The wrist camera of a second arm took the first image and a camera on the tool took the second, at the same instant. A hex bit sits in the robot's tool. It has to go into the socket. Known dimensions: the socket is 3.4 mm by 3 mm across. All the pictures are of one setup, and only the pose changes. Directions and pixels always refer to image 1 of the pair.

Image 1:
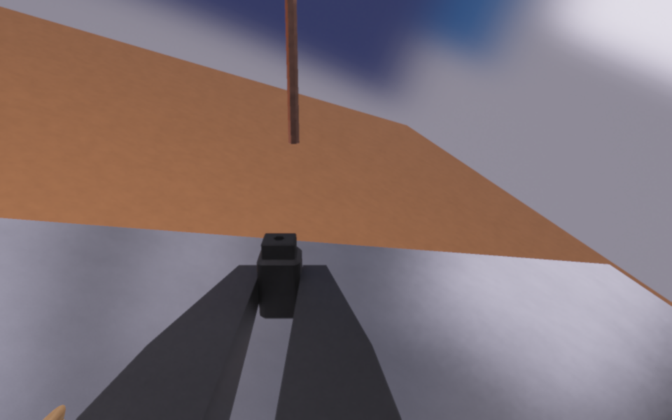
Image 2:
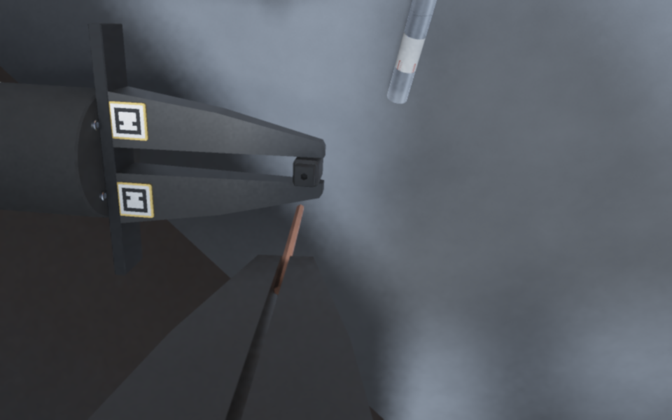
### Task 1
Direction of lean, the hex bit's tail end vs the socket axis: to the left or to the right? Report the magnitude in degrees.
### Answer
0°
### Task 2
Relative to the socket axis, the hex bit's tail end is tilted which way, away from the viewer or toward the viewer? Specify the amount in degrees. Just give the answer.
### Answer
4° away
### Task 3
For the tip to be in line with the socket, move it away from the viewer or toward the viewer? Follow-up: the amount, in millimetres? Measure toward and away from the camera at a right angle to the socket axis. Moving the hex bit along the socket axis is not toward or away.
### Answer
2.4 mm toward
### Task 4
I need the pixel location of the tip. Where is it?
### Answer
[293, 143]

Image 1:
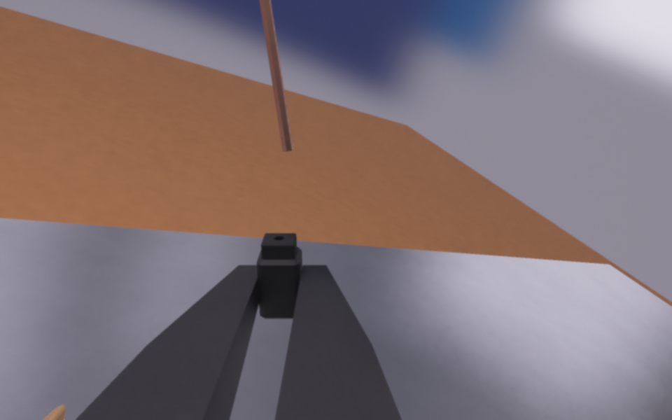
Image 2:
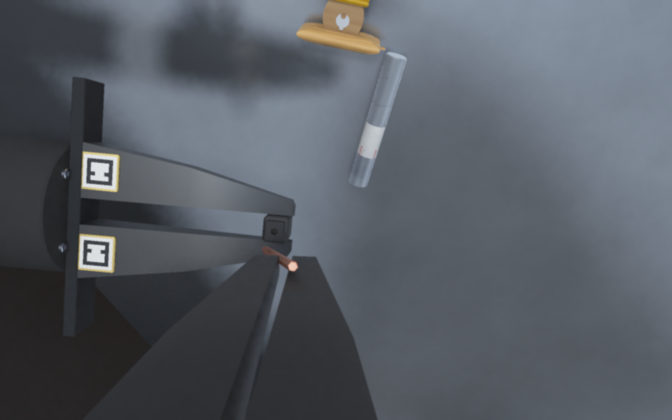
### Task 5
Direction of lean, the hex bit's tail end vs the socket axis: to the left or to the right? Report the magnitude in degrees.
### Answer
7° left
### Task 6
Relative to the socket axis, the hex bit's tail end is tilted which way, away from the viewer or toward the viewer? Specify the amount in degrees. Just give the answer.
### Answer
14° away
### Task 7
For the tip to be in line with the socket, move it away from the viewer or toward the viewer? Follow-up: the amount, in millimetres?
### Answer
0.6 mm away
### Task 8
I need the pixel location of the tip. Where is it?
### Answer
[288, 151]

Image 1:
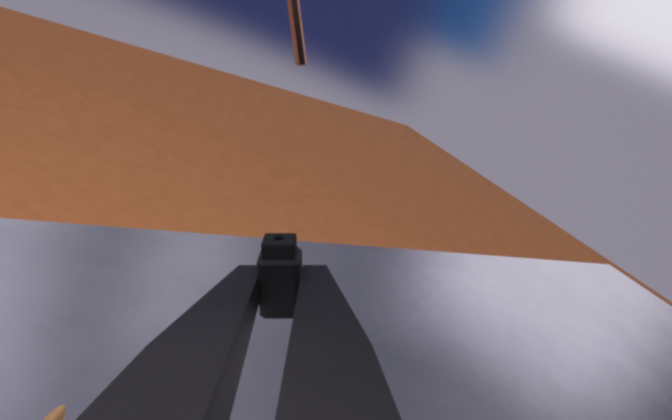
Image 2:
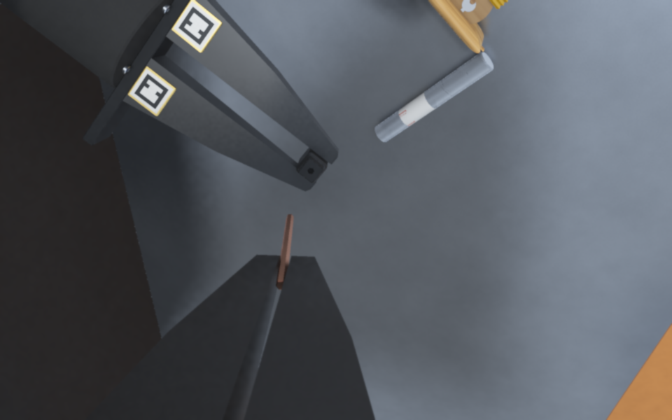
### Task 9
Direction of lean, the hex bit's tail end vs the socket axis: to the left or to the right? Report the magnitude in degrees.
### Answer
6° left
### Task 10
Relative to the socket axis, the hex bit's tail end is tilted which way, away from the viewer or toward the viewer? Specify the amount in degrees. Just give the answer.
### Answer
1° away
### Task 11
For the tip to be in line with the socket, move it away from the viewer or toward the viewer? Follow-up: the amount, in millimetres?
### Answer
1.0 mm away
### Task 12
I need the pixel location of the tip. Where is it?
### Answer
[301, 65]

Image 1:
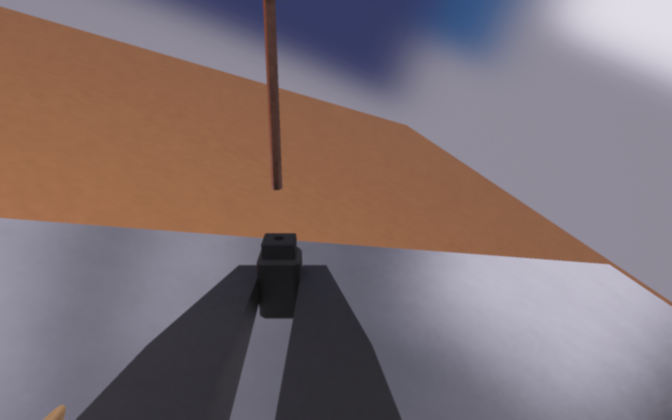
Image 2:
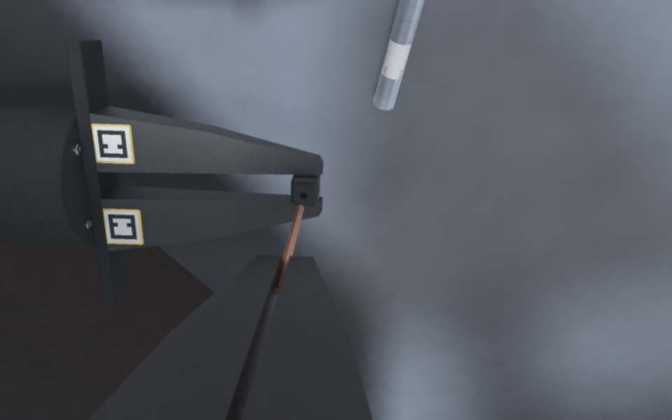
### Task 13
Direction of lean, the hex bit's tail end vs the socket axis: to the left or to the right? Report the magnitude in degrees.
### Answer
0°
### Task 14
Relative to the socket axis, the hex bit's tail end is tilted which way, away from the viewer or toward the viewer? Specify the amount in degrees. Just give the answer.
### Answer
0°
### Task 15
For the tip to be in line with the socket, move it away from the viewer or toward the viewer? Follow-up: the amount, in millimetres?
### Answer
0.0 mm
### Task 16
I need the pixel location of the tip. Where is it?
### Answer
[277, 189]

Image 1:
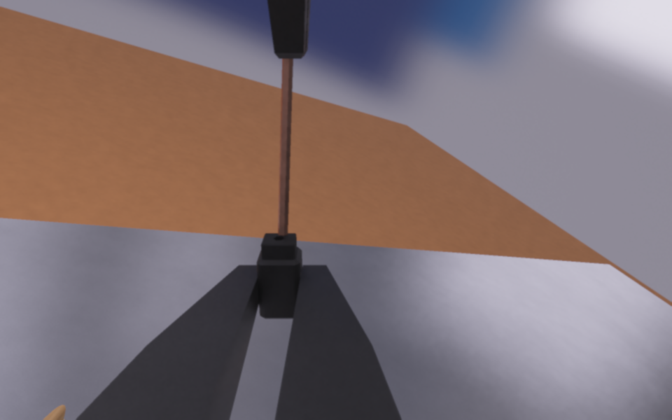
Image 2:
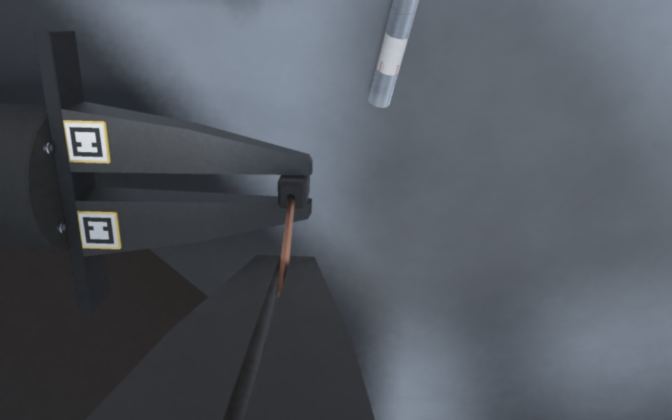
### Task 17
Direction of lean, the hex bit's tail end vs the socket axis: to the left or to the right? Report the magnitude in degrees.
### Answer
4° right
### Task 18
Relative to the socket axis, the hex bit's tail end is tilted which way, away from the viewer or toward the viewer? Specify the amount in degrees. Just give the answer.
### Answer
3° away
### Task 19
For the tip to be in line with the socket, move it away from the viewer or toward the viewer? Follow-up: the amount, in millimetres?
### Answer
0.2 mm toward
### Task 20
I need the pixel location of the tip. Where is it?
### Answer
[282, 234]

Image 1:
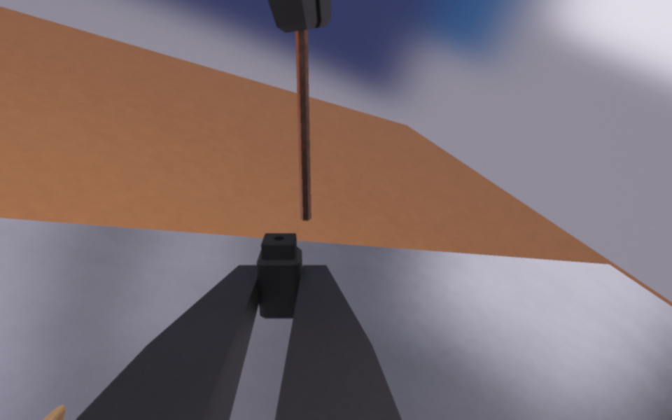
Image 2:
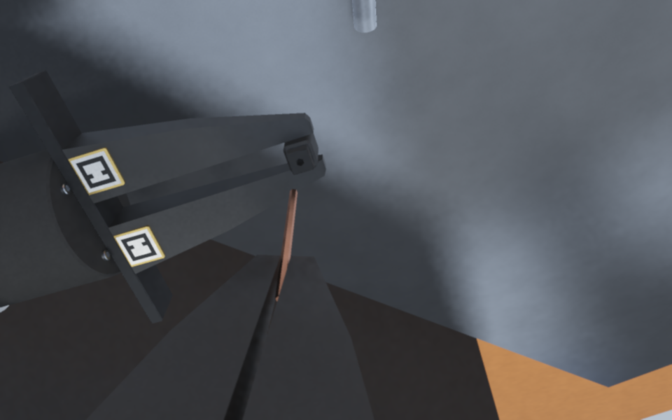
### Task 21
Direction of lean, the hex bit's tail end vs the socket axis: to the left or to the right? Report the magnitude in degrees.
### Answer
0°
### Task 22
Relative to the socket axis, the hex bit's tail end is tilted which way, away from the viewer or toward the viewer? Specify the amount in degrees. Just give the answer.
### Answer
0°
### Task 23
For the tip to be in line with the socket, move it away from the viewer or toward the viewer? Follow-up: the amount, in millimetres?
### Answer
5.9 mm away
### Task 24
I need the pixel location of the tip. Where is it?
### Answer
[305, 219]
